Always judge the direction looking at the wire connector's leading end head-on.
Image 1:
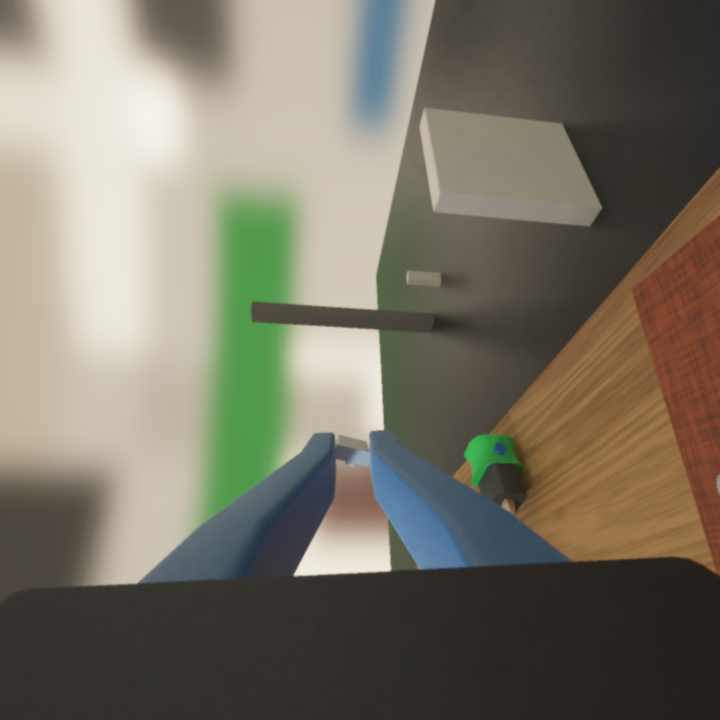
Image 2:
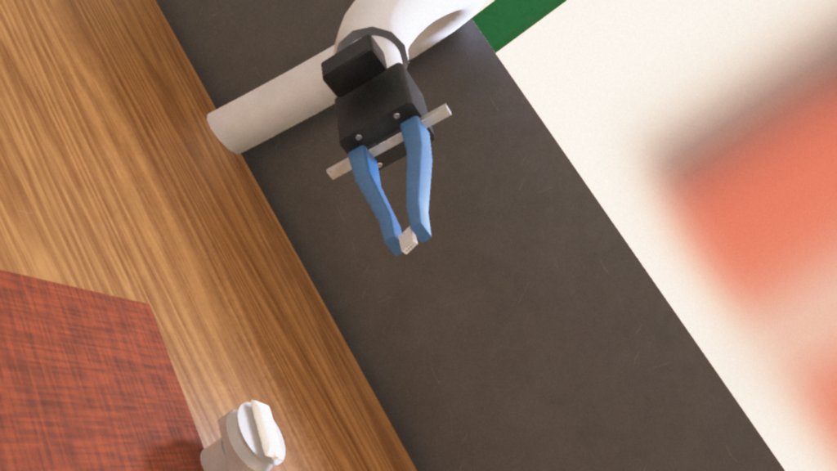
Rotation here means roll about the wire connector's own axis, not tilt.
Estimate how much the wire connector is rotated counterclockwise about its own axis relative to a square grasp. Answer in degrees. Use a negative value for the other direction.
17
